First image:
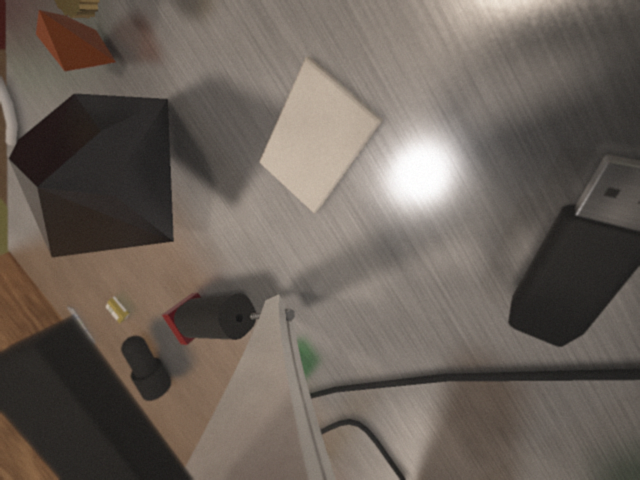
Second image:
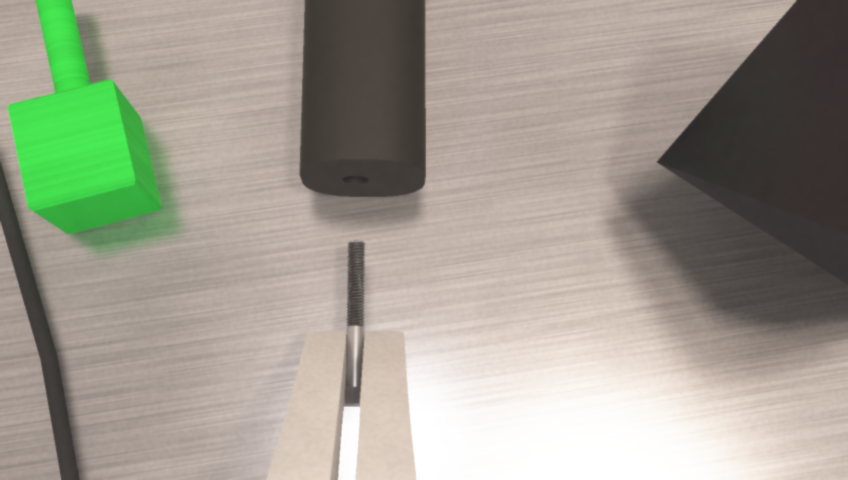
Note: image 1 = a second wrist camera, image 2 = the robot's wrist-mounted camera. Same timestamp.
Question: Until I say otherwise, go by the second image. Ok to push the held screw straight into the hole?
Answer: Yes. It's lined up and straight, so slide it straight in.
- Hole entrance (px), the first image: [239, 317]
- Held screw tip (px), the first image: [252, 316]
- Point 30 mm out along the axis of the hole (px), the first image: [280, 316]
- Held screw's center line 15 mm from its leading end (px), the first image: [273, 315]
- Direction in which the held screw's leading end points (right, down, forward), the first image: [-0.71, 0.17, 0.68]
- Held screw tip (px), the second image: [356, 242]
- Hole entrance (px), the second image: [355, 179]
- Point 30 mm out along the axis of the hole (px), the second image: [352, 362]
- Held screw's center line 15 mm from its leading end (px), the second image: [355, 334]
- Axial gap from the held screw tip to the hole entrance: 1.1 cm
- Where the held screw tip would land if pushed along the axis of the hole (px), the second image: [357, 180]
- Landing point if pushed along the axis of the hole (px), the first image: [239, 316]
